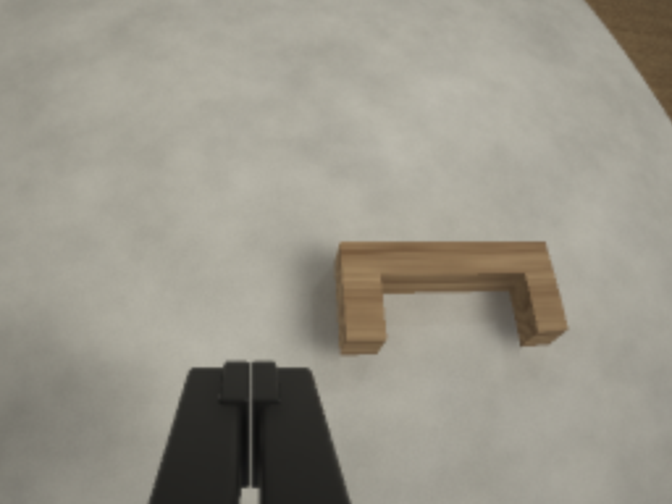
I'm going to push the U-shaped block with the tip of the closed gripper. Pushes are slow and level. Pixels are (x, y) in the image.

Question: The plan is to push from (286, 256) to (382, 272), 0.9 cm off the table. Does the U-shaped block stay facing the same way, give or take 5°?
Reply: Yes
